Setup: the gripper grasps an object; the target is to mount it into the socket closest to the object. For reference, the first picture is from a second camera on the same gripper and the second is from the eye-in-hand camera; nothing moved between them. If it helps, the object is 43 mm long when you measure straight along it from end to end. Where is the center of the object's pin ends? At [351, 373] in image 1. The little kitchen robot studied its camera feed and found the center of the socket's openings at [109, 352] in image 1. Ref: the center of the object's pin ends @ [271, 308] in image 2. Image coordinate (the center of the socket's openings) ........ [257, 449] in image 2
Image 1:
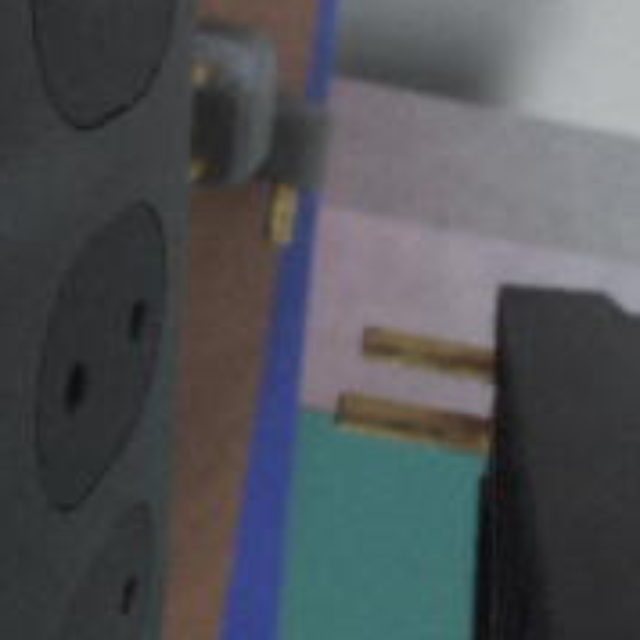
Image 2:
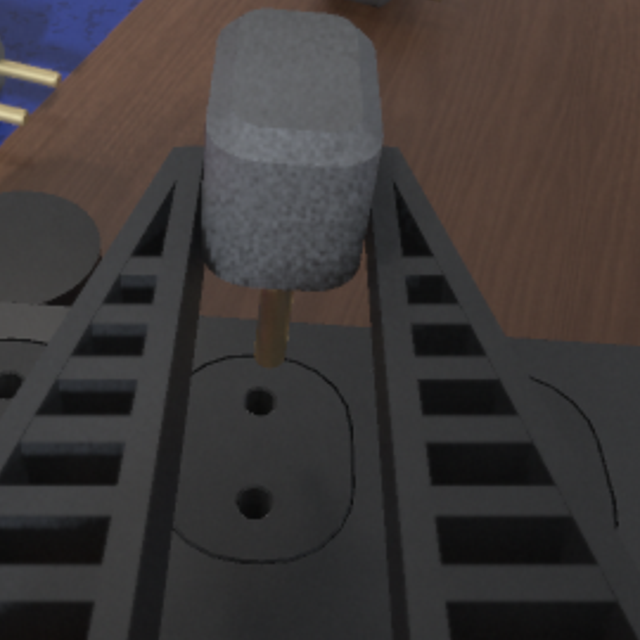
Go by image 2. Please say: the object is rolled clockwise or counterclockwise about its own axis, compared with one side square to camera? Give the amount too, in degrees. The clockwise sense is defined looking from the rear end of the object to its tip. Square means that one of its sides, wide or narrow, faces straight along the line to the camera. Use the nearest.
counterclockwise, 3°

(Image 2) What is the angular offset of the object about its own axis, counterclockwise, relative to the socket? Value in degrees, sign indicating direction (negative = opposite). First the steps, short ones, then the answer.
Across its tip, its midline runs from [257, 307] to [285, 309]
Matched to the socket, that would run from [257, 307] to [285, 309]
So it's rolled about 0°
Final answer: 0

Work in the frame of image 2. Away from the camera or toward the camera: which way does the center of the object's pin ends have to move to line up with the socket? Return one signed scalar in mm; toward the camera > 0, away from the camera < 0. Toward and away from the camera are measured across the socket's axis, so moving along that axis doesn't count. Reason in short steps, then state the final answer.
Image 2: tip at [271, 308], socket at [257, 449]
Image 1: tip at [351, 373], socket at [109, 352]
Let g be the gap along the axis, d the offset away from image 2's camera, and s the offset to the right in image 2
s ≈ -0.2 mm
In image 2 it looks 20.2 mm out along the axis: 0.57 g + 0.82 d = 20.2
In image 1 it looks 27.0 mm out along the axis: 0.95 g + 0.27 d + 0.12 s = 27.0
Solving: g = 26.7 mm, d = 6.1 mm
Final answer: +6.1

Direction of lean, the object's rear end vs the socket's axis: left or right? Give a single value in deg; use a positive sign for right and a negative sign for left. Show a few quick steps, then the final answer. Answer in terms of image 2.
Tip at [271, 308]
30 mm back along its center line: [288, 150]
If it were straight, that would be at [288, 150]
The difference has a component of 0.0 px right
At about 7.72 px/mm, that's 0.0 / 7.72 = 0.0 mm
Its rear end leans asin(0.0 / 30) = 0° that way
Final answer: 0
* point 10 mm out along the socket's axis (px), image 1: [198, 368]
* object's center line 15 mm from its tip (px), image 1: [475, 396]
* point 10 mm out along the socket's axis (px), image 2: [261, 411]
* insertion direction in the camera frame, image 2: [-0.10, 0.77, 0.62]
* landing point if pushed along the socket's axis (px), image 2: [259, 418]
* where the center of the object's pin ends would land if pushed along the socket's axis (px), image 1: [128, 331]

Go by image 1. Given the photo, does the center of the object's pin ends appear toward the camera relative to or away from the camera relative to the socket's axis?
away

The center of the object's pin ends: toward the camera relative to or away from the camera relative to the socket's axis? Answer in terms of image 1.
away
